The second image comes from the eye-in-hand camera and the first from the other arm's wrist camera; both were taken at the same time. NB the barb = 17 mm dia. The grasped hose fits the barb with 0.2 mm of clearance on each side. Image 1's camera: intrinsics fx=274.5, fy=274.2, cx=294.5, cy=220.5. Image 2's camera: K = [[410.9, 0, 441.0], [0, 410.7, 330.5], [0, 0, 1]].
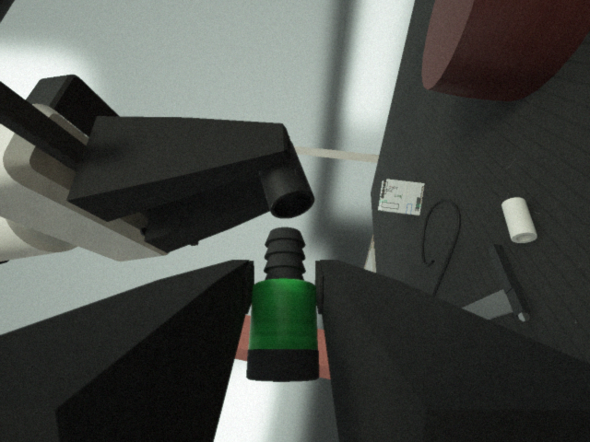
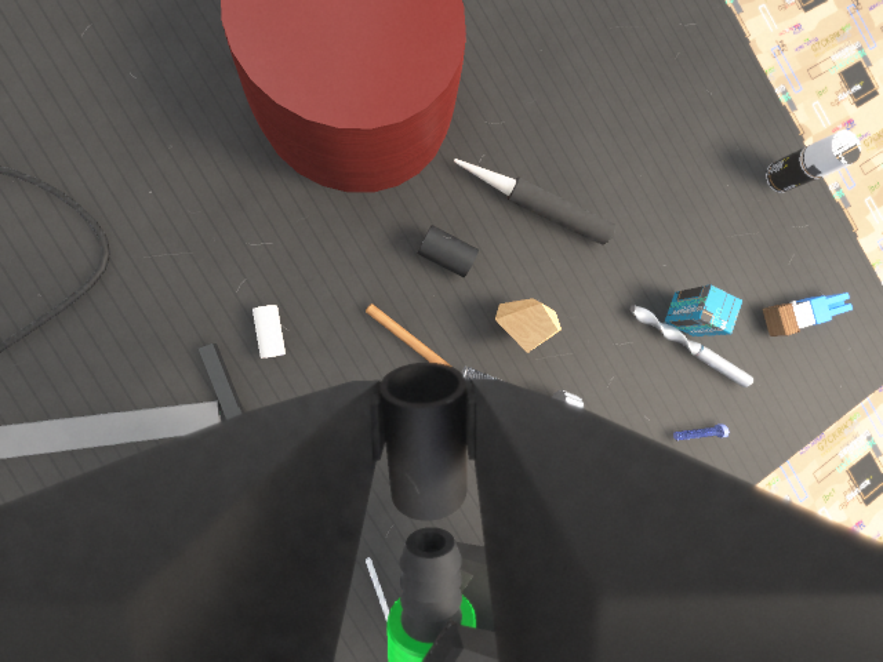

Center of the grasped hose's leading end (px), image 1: (292, 206)
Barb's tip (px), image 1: (285, 233)
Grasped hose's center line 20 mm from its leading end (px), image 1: (281, 172)
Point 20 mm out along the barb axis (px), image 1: (286, 193)
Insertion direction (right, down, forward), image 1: [0.00, 0.90, -0.44]
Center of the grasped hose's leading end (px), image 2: (429, 490)
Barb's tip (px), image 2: (430, 541)
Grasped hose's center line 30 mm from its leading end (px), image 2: (423, 397)
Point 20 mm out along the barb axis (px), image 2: (429, 471)
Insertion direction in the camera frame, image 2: [0.01, 0.99, 0.13]
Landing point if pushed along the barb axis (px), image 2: (429, 534)
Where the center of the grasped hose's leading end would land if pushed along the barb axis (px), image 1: (292, 233)
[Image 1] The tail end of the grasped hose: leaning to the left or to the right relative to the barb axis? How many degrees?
Left, 16 degrees
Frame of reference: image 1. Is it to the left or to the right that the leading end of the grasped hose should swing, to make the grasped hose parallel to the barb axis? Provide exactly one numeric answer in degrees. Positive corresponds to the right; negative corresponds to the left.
-16
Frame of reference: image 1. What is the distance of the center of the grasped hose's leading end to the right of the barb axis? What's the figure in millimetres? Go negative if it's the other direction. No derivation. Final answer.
3.1
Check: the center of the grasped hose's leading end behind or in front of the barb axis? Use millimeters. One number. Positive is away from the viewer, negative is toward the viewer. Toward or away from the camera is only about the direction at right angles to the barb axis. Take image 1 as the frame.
-0.5
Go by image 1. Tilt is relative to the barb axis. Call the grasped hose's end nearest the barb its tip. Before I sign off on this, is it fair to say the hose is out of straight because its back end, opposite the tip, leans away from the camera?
Yes
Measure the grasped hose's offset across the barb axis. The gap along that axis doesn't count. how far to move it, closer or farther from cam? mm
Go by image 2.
closer, 3.2 mm
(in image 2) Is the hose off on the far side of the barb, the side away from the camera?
Yes
